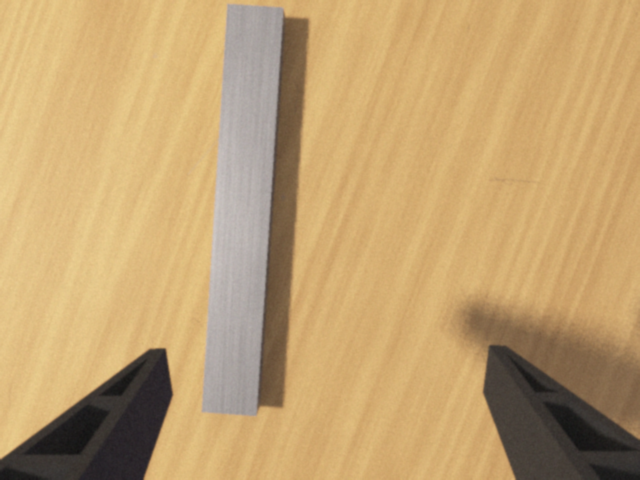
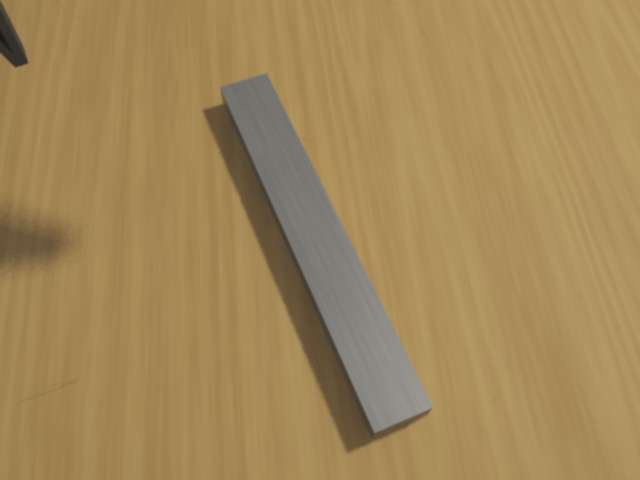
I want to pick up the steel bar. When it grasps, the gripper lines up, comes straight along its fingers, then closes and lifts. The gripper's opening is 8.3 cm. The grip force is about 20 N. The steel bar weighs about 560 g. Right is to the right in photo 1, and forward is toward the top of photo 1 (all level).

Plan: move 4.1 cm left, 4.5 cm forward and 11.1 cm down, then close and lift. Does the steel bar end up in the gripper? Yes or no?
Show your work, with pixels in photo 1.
Open fingertips: [157, 211] and [328, 209]
Their height above the table: 1.1 cm
Way in: clear.
The fingers overlap it by 0.6 cm from their tips.
Width at the pads: 2.7 cm
Once gripped, the pads press on it about 5° from head-on.
Weight: about 560 g
Center of mass: [244, 212]
The pads can hold that.
Answer: Yes
